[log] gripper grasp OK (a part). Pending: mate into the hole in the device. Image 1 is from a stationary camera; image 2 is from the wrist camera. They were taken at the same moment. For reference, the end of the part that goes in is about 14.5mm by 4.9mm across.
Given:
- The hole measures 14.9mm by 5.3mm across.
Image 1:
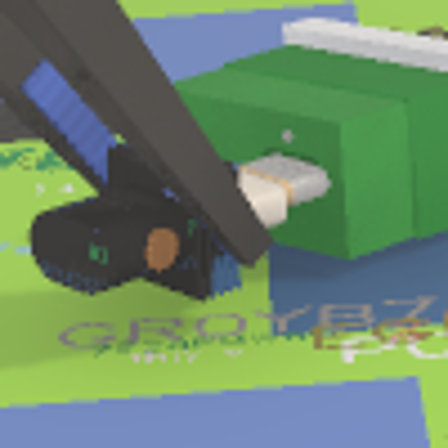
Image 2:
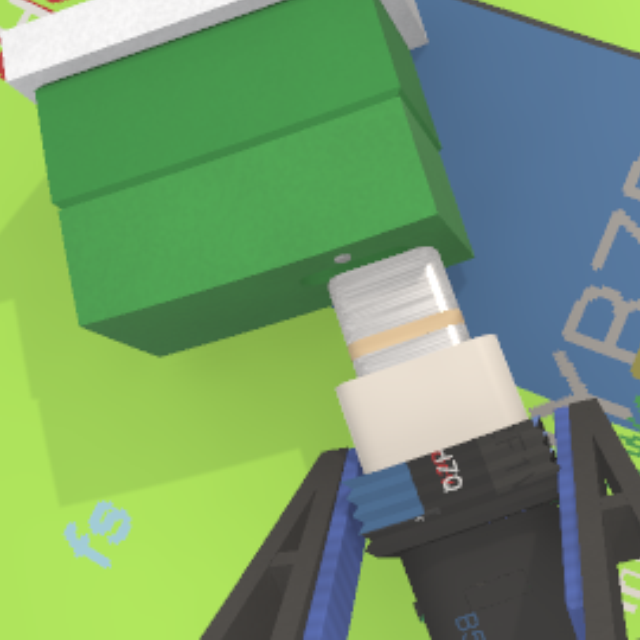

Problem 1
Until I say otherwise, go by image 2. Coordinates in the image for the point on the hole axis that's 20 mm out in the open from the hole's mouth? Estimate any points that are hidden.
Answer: (401, 416)

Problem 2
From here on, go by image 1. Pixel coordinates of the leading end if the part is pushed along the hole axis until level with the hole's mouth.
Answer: (303, 173)

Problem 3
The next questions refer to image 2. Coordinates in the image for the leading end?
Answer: (381, 265)

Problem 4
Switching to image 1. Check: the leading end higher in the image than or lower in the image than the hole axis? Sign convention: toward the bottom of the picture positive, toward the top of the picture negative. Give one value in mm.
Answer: 1.7

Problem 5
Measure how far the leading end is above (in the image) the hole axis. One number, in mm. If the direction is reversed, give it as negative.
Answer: -1.7

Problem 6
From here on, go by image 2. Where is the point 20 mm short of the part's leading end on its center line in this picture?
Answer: (434, 413)

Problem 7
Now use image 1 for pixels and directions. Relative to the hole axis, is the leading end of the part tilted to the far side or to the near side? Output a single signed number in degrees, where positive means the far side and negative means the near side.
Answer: 1.8

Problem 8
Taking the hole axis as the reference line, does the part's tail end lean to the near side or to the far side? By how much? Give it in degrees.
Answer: 1.8 degrees to the near side

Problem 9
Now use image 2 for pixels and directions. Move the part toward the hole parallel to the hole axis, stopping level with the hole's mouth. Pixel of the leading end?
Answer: (379, 259)

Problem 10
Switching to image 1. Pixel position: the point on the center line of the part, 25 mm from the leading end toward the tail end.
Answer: (195, 209)

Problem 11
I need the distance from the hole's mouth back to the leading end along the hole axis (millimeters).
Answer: 0.8

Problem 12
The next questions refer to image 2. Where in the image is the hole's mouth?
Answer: (354, 266)

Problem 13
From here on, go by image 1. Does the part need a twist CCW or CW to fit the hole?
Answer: It needs a 5.5° twist CCW.

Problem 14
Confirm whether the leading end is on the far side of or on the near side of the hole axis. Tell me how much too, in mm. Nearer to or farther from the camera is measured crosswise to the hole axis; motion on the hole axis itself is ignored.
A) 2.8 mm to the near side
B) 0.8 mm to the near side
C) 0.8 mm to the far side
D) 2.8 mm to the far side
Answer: A

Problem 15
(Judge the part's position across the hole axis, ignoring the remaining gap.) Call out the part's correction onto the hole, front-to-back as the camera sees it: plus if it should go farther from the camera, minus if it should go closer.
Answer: +2.8 mm

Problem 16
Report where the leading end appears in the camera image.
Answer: (300, 174)

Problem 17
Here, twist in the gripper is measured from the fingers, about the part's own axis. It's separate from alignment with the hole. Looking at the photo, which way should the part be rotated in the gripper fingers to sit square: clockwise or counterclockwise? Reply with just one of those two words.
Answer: counterclockwise

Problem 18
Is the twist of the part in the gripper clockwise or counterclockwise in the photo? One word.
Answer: clockwise

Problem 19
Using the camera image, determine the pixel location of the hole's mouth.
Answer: (290, 166)

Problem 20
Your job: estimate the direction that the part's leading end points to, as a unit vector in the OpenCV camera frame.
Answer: [0.71, -0.30, 0.63]
